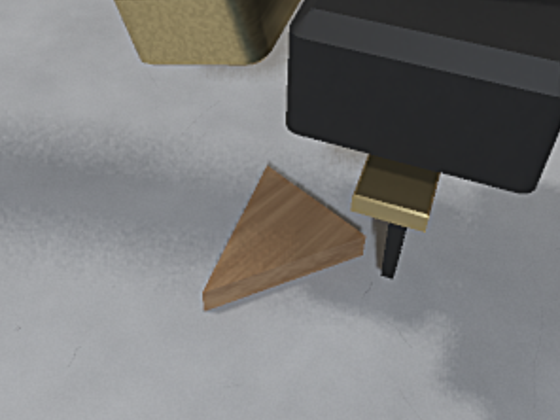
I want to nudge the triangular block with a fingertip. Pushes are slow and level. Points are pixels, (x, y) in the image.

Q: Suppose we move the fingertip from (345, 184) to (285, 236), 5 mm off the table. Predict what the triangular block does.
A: It slides along with almost no turn.
